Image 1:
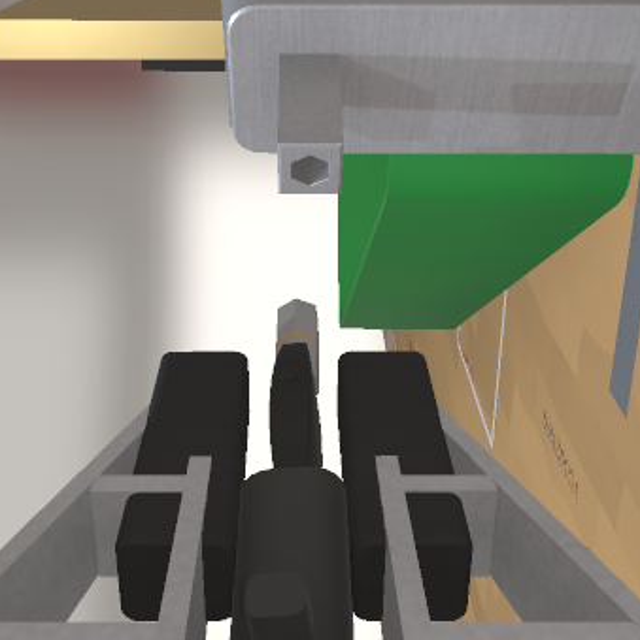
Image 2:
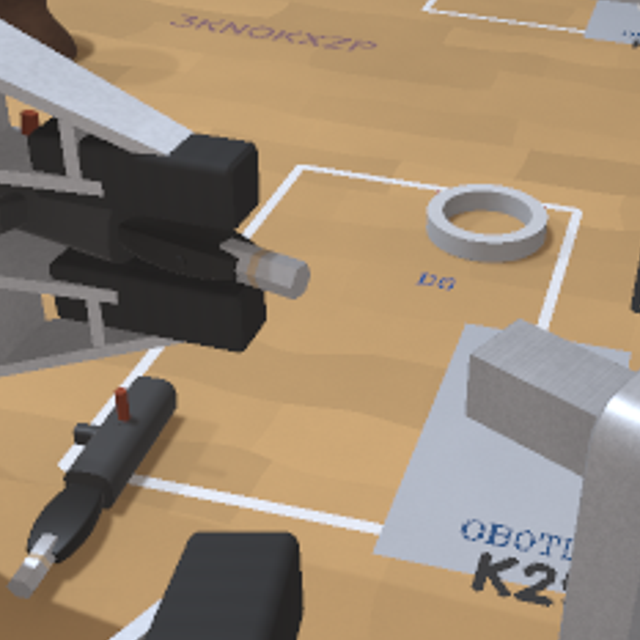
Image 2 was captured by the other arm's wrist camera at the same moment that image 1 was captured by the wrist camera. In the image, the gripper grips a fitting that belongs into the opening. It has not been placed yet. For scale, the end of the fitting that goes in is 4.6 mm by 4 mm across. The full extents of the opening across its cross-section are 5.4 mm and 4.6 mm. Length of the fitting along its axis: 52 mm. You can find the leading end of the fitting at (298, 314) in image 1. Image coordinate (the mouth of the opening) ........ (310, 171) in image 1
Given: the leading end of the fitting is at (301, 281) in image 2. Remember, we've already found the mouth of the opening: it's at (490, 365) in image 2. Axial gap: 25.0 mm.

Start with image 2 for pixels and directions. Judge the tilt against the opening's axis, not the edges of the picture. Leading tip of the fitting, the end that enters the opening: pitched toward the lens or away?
Away

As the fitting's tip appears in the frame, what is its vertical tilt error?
Tip tilted up

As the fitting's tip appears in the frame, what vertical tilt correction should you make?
Tip tilted down

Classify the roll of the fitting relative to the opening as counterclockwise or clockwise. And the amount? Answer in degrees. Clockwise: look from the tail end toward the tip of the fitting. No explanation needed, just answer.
7° counterclockwise

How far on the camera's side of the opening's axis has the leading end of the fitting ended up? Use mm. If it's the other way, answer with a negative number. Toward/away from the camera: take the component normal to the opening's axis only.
3.3

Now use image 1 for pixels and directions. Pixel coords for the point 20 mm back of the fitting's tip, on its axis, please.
(295, 467)

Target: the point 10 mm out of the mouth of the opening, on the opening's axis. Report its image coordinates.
(310, 228)

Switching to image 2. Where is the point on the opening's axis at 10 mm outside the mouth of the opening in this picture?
(418, 330)

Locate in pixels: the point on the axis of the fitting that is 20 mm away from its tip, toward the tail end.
(159, 235)

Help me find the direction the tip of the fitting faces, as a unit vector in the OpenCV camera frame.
[0.91, 0.29, -0.31]

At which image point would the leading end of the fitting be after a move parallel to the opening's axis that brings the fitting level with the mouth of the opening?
(474, 367)

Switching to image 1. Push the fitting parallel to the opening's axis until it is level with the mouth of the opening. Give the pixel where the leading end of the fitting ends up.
(298, 153)

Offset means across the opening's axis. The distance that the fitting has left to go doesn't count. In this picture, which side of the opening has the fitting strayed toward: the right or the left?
It has strayed toward the left.

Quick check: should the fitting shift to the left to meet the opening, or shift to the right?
It should shift to the right.
